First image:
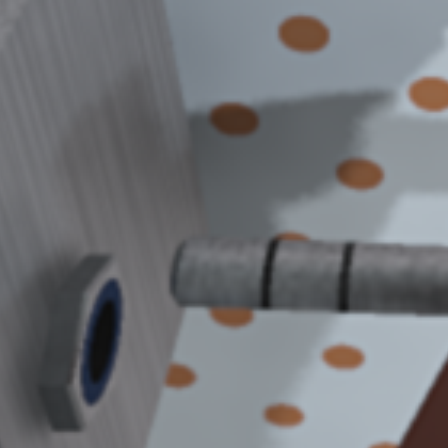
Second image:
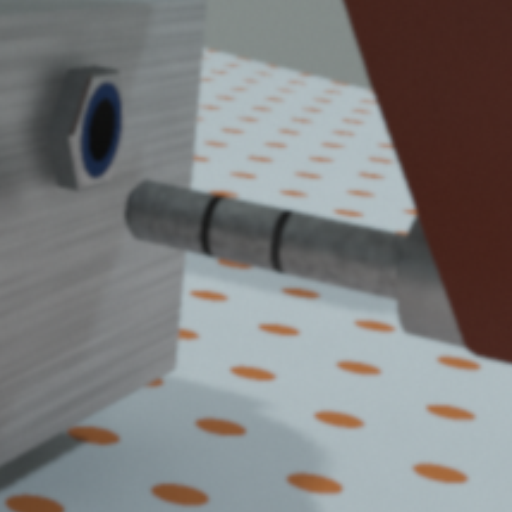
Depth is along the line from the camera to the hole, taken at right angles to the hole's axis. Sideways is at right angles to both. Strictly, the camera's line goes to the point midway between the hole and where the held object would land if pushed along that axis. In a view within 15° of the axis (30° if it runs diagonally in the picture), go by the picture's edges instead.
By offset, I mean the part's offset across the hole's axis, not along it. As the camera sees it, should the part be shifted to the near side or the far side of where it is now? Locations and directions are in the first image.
the near side
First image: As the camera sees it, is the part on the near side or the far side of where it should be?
the far side
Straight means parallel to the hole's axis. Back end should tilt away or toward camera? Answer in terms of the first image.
toward
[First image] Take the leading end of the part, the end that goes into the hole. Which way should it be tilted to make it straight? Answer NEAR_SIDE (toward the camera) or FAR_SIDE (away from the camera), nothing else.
FAR_SIDE
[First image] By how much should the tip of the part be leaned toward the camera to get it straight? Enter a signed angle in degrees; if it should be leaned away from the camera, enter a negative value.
-3°
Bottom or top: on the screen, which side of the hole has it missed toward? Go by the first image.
top
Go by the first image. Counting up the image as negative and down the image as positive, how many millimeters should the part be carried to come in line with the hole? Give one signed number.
+6.0 mm
